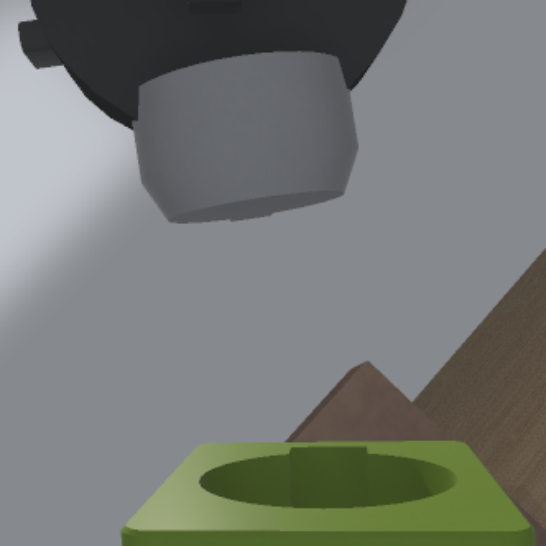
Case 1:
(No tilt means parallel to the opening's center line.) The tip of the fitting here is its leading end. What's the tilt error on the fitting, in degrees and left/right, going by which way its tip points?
7.0° right

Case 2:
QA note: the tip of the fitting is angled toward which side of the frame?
Right

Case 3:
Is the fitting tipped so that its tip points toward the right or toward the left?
Its tip points toward the right.

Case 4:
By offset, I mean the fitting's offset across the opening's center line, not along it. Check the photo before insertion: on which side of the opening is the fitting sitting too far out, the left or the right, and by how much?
The left, 6 mm

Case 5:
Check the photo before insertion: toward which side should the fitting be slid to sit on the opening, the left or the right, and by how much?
The right, 6 mm
